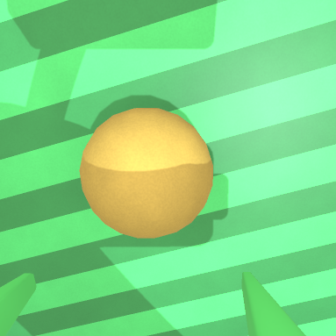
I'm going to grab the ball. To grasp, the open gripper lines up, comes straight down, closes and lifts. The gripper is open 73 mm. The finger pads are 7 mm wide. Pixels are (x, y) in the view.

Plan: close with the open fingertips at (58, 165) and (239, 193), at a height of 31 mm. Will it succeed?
Yes
